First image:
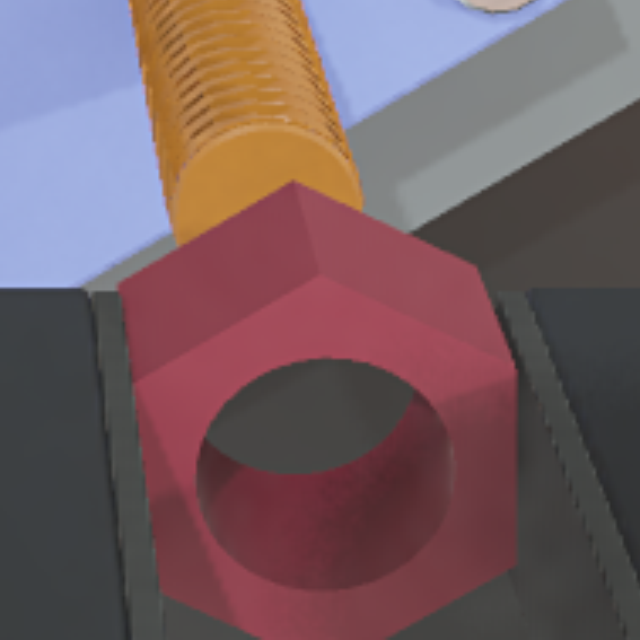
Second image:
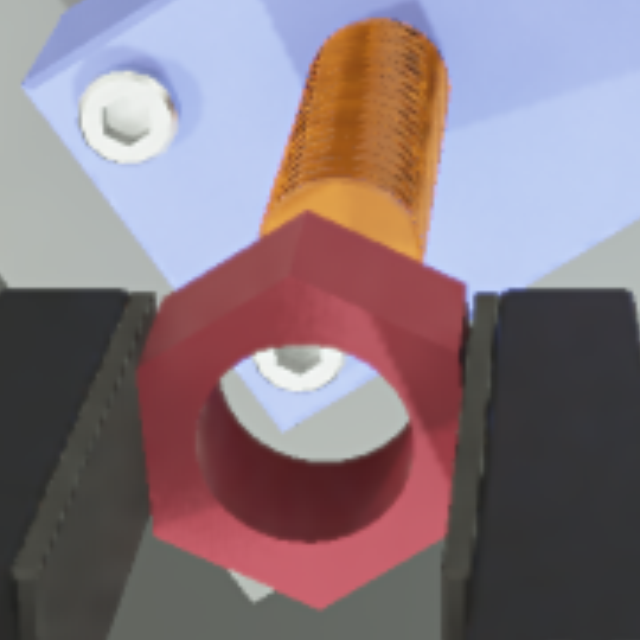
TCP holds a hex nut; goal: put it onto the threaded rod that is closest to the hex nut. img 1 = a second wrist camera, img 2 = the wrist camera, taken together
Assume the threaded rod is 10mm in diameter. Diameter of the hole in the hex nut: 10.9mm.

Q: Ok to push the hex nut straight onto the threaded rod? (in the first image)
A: Yes. It's lined up and straight, so push it straight on.
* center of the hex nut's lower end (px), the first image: [297, 365]
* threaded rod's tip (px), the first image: [267, 213]
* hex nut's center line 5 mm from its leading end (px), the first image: [313, 428]
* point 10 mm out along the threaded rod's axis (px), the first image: [294, 319]
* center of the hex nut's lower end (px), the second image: [322, 368]
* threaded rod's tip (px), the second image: [339, 256]
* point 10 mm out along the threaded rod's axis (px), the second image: [322, 332]
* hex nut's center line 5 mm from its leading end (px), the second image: [312, 412]
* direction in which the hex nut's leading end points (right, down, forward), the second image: [0.00, -0.27, 0.96]
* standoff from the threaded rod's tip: 14 mm
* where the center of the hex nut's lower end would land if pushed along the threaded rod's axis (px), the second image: [346, 257]
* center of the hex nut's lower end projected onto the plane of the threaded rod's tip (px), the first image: [259, 212]
